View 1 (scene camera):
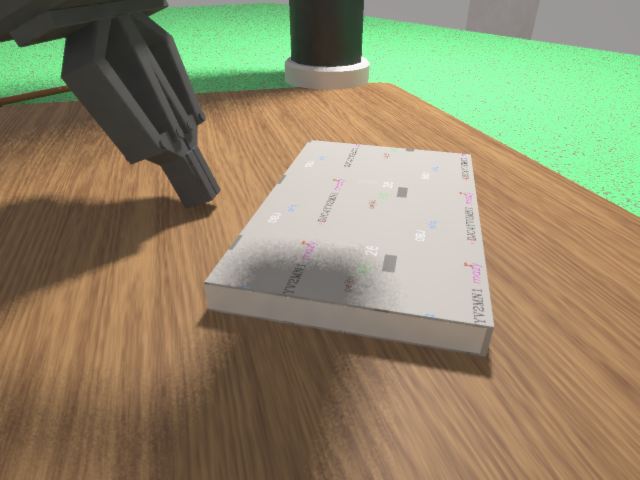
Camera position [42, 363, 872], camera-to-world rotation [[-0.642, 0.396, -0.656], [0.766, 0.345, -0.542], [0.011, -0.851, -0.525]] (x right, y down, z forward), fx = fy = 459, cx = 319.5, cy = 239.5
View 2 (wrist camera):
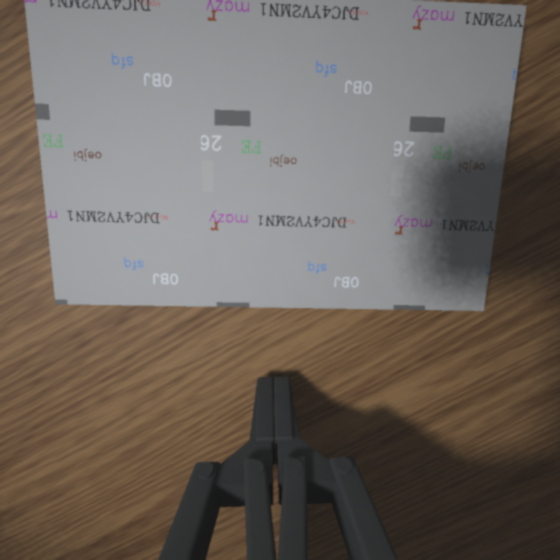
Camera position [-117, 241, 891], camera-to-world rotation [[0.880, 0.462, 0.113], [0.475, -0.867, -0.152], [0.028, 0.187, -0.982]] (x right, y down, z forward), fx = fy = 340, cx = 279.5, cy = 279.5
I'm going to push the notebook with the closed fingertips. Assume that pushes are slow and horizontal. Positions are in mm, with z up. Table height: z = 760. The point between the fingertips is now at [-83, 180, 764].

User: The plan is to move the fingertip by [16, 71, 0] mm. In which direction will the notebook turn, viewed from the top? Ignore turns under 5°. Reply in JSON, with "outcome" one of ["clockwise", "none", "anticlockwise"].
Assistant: {"outcome": "anticlockwise"}

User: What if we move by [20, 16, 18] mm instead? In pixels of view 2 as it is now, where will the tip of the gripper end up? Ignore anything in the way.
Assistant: [346, 404]

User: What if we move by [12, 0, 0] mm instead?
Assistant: [299, 402]

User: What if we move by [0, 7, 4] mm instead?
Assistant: [282, 380]
